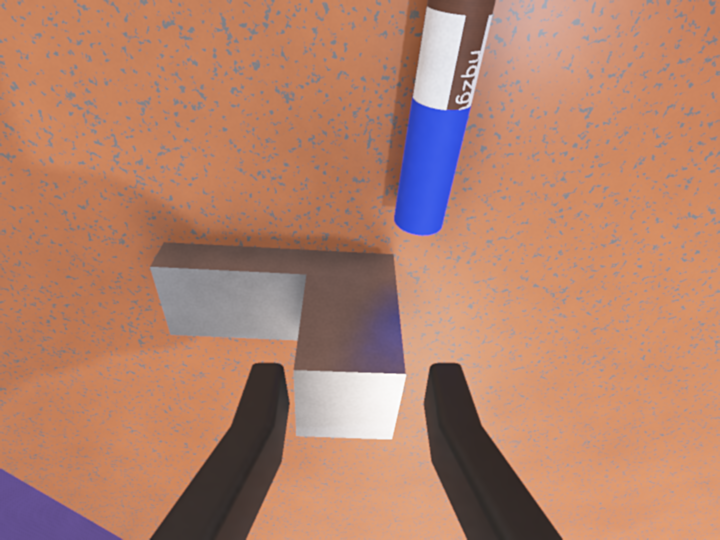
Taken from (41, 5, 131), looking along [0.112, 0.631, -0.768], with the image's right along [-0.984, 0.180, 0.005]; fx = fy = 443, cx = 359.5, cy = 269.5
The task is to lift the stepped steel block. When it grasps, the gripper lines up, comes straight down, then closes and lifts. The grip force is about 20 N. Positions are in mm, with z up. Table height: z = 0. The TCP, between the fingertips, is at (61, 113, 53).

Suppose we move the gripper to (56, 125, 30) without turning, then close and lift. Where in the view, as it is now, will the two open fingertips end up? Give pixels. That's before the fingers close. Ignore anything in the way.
(320, 348) and (437, 348)

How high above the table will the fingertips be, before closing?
30 mm

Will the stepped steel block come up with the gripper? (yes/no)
no

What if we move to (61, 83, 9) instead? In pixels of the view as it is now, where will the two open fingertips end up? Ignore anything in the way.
(276, 217) and (402, 218)

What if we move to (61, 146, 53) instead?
(314, 442) and (434, 442)

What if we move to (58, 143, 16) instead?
(326, 352) and (429, 352)

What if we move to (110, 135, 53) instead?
(165, 440) and (287, 439)

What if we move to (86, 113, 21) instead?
(230, 318) and (345, 318)

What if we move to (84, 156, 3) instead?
(278, 354) and (370, 354)

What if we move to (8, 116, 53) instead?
(471, 371) and (614, 371)

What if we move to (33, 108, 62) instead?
(380, 391) and (535, 391)
